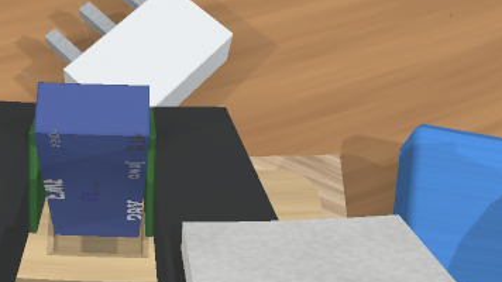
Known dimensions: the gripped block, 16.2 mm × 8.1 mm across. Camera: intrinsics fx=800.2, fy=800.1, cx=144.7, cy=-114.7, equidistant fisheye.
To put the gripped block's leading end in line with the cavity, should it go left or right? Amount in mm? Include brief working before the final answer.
Tip at (97, 217), cavity at (98, 228)
Gap along the axis ≈ 9.5 mm
Pushed straight in, it lands at (98, 231)
Its miss has a component of 0.4 px left
Scale that way ≈ 4.89 px/mm
Offset = 0.4 / 4.89 = 0.1 mm
Answer: 0.1 mm right
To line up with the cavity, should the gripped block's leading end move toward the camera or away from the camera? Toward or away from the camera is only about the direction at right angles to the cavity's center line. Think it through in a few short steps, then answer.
Tip at (97, 217), cavity at (98, 228)
Gap along the axis ≈ 9.5 mm
Pushed straight in, it lands at (98, 231)
Its miss has a component of 3.7 px toward the camera
Scale that way ≈ 4.52 px/mm
Offset = 3.7 / 4.52 = 0.8 mm
Answer: away
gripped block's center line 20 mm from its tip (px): (95, 181)
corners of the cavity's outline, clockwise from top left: (55, 203), (143, 206), (143, 252), (52, 249)
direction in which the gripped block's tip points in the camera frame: [-0.04, 0.67, 0.74]
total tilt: 0°
